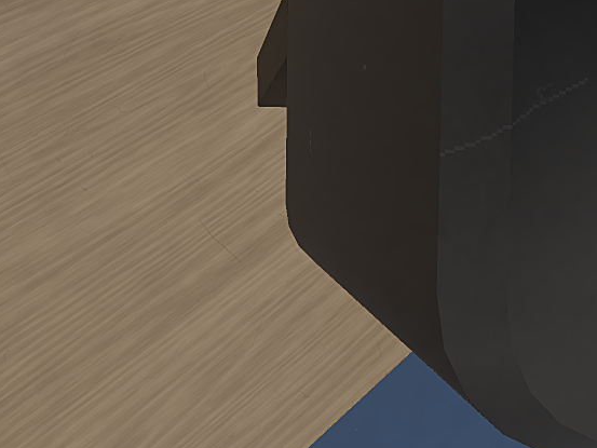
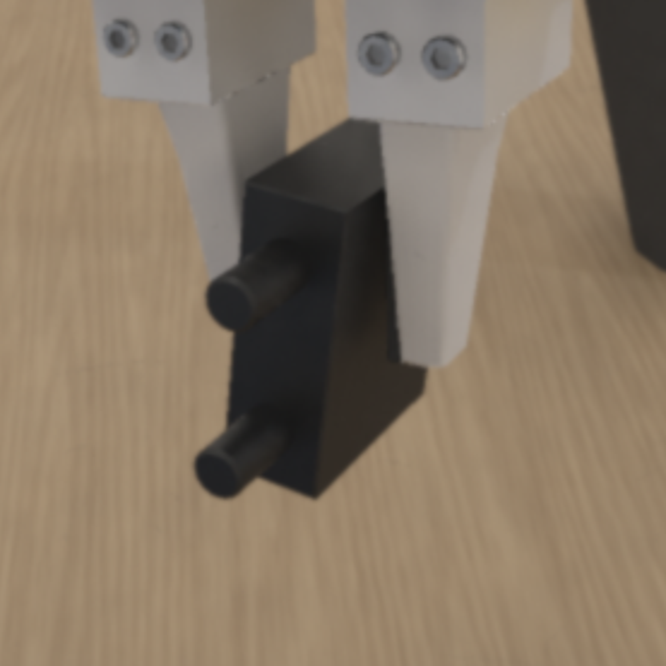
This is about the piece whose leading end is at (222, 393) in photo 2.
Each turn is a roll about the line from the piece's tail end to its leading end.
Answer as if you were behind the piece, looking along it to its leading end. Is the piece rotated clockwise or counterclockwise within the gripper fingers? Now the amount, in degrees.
Counterclockwise, 9°
